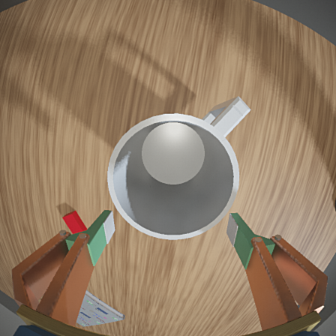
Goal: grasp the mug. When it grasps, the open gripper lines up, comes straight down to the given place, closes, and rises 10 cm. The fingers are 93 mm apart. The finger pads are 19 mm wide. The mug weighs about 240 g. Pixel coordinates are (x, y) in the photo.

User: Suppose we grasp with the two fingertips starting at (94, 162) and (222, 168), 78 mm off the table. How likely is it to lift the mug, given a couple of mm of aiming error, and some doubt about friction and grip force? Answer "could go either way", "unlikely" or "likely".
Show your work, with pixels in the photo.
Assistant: Way in: a finger hits the mug at (232, 193).
Answer: unlikely
